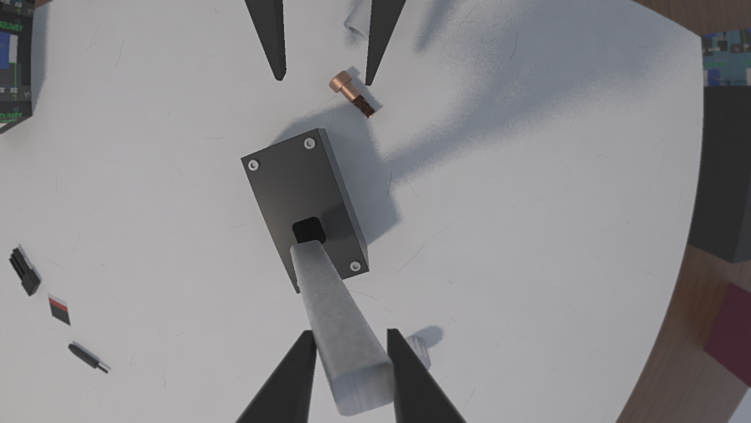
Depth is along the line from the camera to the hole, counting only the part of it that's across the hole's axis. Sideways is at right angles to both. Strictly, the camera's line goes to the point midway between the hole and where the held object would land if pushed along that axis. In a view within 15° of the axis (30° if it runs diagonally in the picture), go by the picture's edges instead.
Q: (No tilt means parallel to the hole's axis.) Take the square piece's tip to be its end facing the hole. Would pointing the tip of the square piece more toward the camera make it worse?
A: No

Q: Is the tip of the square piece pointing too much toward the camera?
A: No

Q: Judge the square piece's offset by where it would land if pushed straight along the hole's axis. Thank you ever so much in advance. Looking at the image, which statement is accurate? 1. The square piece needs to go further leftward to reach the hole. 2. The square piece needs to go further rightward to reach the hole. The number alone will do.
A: 1

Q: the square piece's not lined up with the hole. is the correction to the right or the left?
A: to the left

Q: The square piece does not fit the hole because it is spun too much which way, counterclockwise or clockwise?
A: clockwise

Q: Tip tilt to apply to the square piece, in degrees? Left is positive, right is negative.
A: -14°

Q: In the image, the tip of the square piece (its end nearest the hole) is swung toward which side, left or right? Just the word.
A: left

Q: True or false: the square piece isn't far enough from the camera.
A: False

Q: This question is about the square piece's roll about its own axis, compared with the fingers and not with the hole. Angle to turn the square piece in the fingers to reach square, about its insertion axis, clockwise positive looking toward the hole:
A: +7°

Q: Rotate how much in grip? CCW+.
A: -7°

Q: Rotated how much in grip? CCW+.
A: +7°
